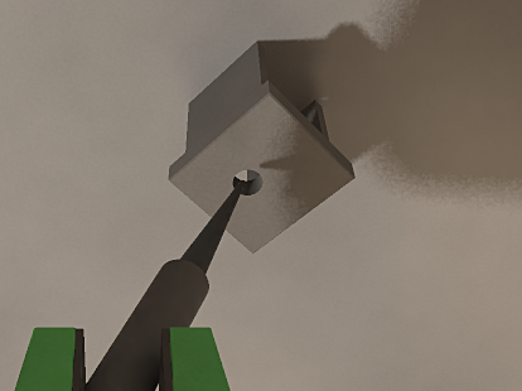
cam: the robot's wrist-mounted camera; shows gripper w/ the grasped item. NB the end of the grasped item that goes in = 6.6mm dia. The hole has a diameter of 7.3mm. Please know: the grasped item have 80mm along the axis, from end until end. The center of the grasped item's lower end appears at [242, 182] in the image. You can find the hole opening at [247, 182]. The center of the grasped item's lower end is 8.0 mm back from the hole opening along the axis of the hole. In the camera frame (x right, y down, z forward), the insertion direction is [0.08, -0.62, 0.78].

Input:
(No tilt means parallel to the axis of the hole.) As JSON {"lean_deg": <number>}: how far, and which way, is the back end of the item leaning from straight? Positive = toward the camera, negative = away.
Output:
{"lean_deg": 4}
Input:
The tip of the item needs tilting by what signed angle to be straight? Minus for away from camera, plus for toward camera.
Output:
+4°
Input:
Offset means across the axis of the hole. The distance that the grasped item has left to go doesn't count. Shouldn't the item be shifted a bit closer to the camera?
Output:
No
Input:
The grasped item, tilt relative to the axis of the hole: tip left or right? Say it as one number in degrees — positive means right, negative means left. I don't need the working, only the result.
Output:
+17
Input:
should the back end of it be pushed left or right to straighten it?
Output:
right
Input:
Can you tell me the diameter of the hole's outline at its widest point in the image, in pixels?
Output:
30
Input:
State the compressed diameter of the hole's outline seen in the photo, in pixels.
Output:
26
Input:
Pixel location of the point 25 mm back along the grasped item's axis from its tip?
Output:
[210, 236]
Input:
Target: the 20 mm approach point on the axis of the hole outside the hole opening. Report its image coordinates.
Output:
[250, 228]
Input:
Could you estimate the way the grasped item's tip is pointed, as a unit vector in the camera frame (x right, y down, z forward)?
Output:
[0.37, -0.56, 0.74]
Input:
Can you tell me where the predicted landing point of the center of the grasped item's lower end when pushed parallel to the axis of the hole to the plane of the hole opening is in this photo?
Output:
[241, 165]
